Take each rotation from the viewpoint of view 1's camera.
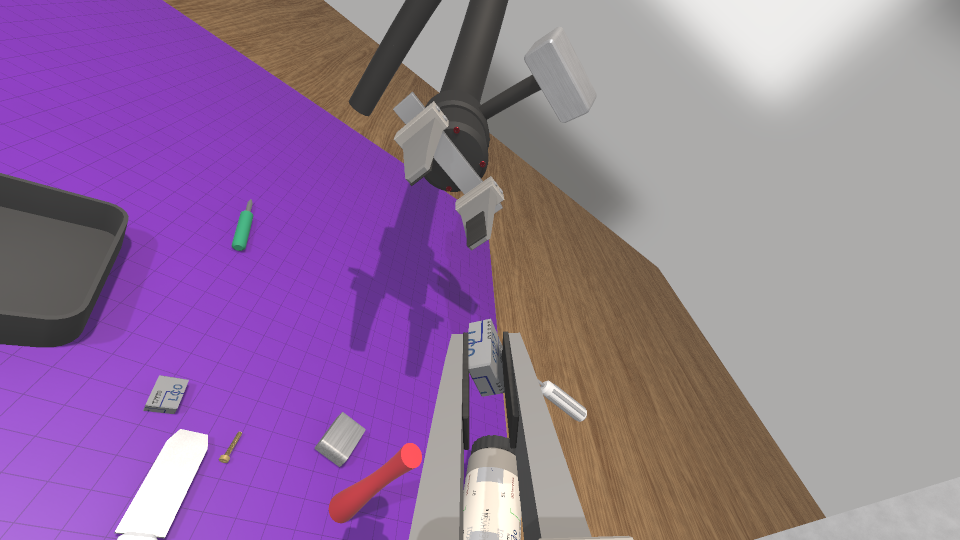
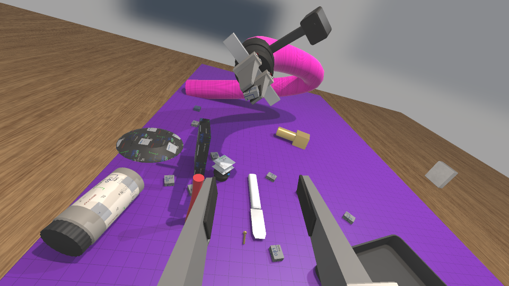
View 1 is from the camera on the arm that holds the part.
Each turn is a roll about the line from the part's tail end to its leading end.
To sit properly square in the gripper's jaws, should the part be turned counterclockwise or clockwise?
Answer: clockwise
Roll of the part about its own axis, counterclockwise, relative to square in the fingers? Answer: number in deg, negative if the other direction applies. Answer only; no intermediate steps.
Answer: 17.9
